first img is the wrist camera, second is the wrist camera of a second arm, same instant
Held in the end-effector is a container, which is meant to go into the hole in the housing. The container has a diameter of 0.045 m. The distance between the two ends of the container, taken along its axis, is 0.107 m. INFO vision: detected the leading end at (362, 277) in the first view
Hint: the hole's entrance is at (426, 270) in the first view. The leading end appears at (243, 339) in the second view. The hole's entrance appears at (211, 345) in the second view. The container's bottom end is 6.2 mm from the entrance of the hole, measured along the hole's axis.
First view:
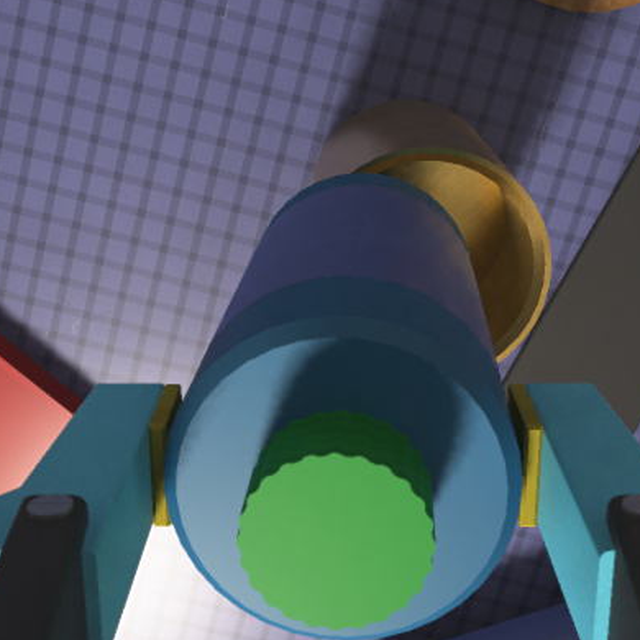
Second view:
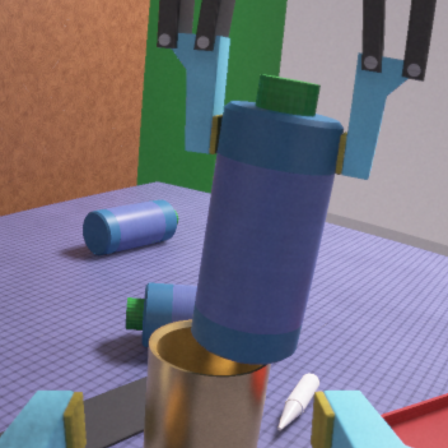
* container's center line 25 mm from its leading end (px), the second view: (253, 285)
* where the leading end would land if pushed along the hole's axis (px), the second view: (241, 353)
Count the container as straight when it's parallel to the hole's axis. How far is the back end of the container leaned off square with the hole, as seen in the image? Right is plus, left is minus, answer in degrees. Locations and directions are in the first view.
-2.9°
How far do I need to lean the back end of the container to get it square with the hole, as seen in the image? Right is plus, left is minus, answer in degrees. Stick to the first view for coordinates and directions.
2.9°
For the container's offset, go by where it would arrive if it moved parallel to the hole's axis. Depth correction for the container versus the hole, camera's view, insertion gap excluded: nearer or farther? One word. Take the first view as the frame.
farther
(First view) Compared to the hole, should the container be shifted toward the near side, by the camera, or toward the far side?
Toward the far side, 3 mm.
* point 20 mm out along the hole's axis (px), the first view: (434, 298)
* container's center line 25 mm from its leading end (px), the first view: (358, 315)
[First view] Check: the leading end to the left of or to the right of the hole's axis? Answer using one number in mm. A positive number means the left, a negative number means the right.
13
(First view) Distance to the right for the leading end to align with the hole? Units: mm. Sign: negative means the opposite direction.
13
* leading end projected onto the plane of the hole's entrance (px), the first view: (362, 269)
